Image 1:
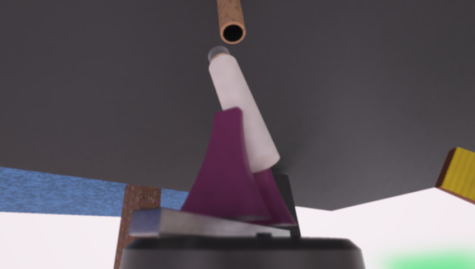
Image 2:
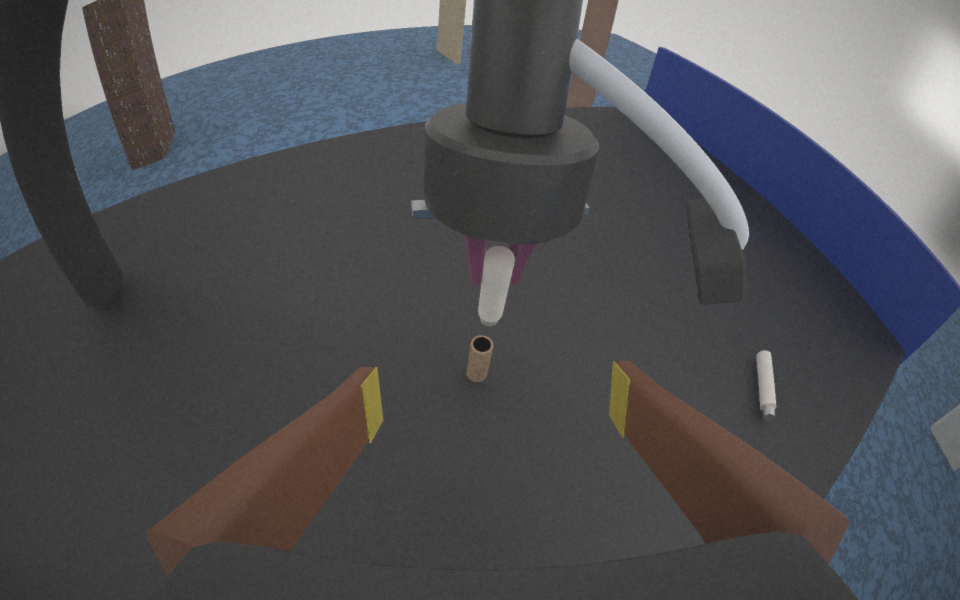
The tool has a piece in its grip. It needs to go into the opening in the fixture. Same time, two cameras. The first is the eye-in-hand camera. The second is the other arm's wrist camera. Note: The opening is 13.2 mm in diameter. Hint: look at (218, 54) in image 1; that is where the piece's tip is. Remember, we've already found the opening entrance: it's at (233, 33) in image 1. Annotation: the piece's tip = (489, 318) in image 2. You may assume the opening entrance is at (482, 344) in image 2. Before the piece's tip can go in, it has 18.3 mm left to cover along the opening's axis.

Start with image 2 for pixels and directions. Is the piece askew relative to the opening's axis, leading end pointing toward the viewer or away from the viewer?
away
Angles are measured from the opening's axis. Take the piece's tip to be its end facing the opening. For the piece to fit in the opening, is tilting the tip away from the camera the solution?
No
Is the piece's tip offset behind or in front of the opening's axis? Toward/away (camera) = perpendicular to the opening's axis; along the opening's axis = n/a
behind
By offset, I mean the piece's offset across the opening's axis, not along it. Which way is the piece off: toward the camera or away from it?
Away from the camera, 10.5 mm.
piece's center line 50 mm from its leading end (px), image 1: (244, 119)
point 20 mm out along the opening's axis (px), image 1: (236, 55)
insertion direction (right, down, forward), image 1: [-0.10, -0.86, 0.50]
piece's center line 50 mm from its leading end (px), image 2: (495, 281)
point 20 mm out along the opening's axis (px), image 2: (484, 328)
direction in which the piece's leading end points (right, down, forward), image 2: [-0.06, 0.48, 0.87]
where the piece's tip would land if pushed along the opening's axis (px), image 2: (486, 333)
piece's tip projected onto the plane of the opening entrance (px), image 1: (216, 35)
